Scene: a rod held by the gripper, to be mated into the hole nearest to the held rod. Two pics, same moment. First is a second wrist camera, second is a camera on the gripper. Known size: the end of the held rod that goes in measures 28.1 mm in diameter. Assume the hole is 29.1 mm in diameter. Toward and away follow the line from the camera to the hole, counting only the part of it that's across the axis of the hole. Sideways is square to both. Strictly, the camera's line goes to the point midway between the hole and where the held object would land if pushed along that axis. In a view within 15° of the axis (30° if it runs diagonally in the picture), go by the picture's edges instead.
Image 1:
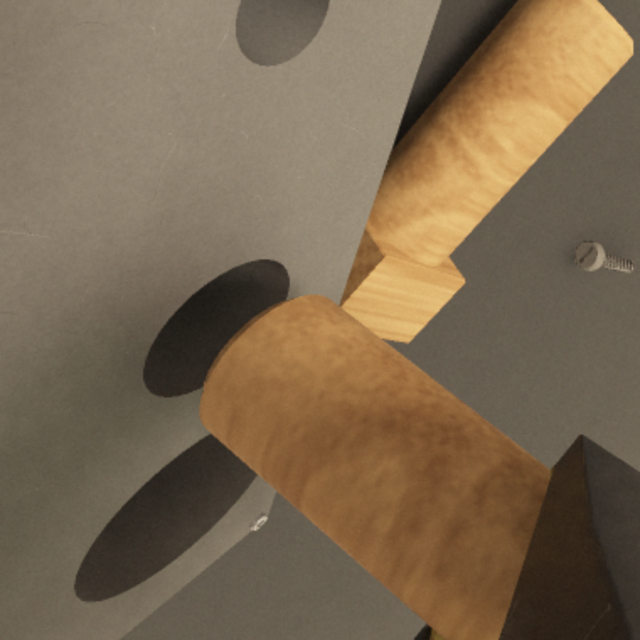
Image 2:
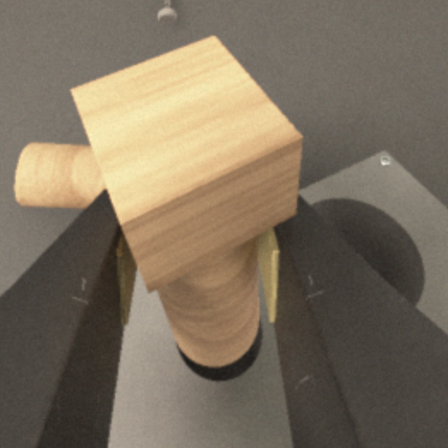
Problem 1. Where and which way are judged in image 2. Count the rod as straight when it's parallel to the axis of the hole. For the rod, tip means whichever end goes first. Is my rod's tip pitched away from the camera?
Yes.
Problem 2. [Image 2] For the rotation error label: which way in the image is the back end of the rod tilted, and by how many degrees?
Left, 3°
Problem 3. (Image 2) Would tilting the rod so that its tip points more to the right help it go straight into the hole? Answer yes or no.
no
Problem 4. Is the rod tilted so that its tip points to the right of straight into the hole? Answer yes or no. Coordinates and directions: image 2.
yes
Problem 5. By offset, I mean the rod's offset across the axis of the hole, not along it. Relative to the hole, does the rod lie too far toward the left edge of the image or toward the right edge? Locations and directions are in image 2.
It lies too far toward the left edge.
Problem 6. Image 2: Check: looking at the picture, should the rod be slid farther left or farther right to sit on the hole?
Farther right
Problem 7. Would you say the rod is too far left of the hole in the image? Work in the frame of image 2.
Yes
